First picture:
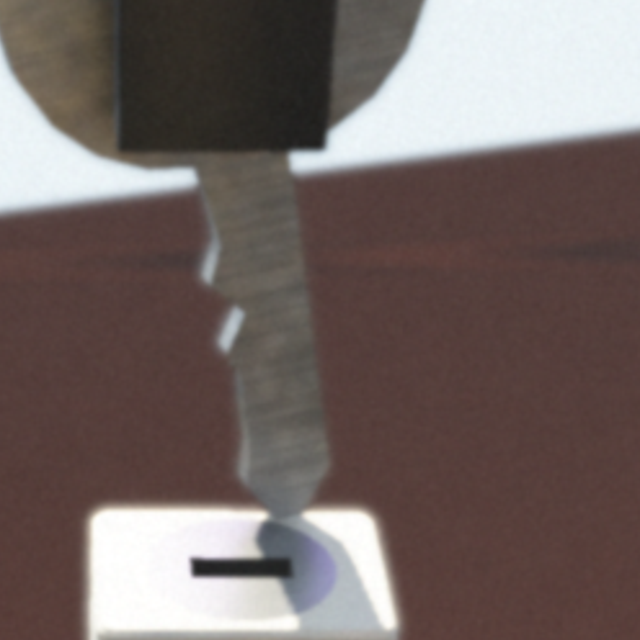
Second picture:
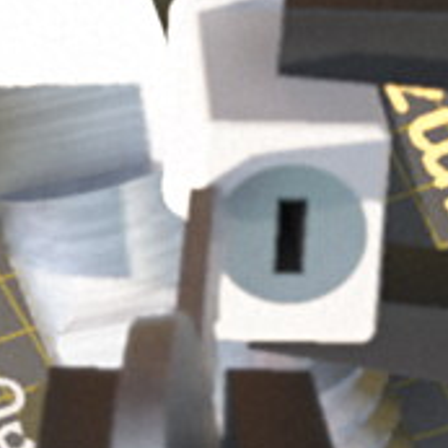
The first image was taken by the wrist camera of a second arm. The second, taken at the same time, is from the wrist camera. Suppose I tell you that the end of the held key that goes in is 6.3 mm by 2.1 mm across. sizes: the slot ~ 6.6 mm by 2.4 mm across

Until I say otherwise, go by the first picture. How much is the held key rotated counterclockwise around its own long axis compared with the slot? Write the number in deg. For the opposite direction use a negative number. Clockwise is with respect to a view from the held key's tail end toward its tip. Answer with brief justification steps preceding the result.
Across its tip, its midline runs from (271, 513) to (298, 506)
Matched to the slot, that would run from (271, 512) to (299, 508)
So it's rolled about 11° counterclockwise
Answer: 11
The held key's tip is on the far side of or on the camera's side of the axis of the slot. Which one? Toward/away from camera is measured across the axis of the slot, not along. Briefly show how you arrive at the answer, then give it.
The first picture: tip at (285, 510), slot at (241, 568)
The second picture: tip at (210, 197), slot at (290, 235)
Let g be the gap along the axis, d the offset away from the first picture's camera, and s the offset to the right in the first picture
s ≈ 2.6 mm
In the first picture it looks 4.0 mm out along the axis: 0.84 g + 0.54 d - 0.01 s = 4.0
In the second picture it looks -5.5 mm across the axis (right is positive): -0.94 d + 0.33 s = -5.5
Solving: g = 0.4 mm, d = 6.8 mm
Answer: Far side
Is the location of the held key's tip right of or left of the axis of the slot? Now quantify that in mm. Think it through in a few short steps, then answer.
Tip at (285, 510), slot at (241, 568)
Gap along the axis ≈ 0.4 mm
Pushed straight in, it lands at (285, 515)
Its miss has a component of 40.1 px right
Scale that way ≈ 15.37 px/mm
Offset = 40.1 / 15.37 = 2.6 mm
Answer: 2.6 mm right
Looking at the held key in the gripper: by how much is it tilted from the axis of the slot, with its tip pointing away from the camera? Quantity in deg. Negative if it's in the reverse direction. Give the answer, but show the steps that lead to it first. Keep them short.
If it were straight, the held key would be seen about 59° from end-on
It's seen about 63° from end-on
Its tail end leans 63 - 59 = 4° away from the camera, so its tip points towards the camera
Answer: -4
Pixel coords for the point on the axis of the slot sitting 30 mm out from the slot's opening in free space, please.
(269, 127)
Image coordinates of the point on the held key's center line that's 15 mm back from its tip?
(256, 301)
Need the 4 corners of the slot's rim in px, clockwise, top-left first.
(188, 557), (290, 558), (294, 578), (190, 578)
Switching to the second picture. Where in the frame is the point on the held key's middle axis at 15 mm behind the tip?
(199, 315)
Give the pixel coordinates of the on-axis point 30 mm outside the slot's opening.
(326, 430)
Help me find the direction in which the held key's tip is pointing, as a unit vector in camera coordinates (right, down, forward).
[0.08, -0.57, 0.82]
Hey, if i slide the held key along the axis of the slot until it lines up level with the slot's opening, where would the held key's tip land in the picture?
(210, 194)
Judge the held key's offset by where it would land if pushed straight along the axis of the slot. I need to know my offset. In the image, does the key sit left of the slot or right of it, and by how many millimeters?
Left of it, 5.7 mm
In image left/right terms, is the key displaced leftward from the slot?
Yes
